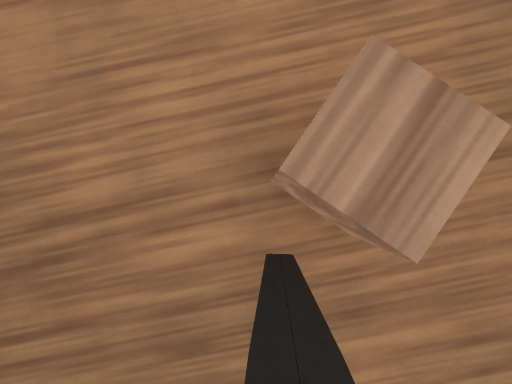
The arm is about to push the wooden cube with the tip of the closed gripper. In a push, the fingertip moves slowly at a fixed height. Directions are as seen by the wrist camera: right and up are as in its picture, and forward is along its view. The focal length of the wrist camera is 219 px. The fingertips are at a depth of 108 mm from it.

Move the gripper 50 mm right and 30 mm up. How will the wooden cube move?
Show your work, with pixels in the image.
The push goes from [279, 257] to [379, 195].
In the image, it goes mostly right.
The center of mass is at [357, 161]. Projected to the push's height, it's at [346, 165].
The push's line passes below the center of mass.
Pushing right, below the center of mass, turns it counterclockwise.
Answer: It slides, and turns counterclockwise by about 40° (seen from above).
